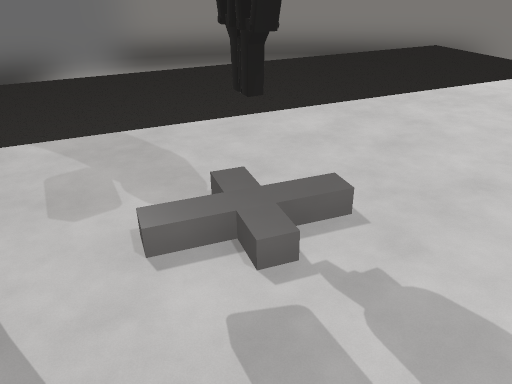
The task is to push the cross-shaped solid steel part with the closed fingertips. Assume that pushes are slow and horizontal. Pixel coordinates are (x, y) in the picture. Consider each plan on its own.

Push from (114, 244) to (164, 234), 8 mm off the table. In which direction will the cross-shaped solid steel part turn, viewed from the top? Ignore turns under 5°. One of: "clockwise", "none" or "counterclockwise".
none

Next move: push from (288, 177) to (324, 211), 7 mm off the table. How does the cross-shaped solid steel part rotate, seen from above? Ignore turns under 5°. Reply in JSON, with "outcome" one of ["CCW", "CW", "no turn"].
{"outcome": "CW"}

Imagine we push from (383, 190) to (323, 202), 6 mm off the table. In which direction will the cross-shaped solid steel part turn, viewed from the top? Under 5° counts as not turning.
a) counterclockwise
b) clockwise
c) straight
c

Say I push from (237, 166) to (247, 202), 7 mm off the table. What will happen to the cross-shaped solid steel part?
It slides along with almost no turn.
